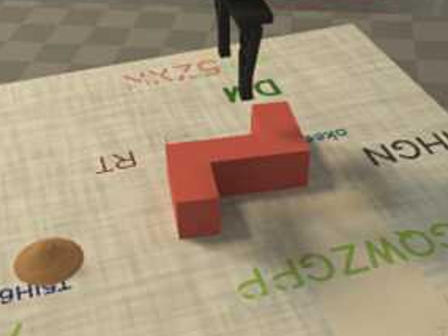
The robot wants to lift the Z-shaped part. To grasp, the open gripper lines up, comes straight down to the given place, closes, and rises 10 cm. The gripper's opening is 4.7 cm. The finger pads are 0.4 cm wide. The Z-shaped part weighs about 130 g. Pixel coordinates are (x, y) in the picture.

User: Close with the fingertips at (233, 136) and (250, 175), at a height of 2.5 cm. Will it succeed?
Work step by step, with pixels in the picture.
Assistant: Way in: clear.
The fingers overlap it by 0.6 cm from their tips.
Width at the pads: 2.6 cm
Once gripped, the pads press on it head-on.
Weight: about 130 g
Center of mass: (236, 165), 0.3 cm horizontally from the middle of where it's gripped
The pads can hold that.
Answer: Yes
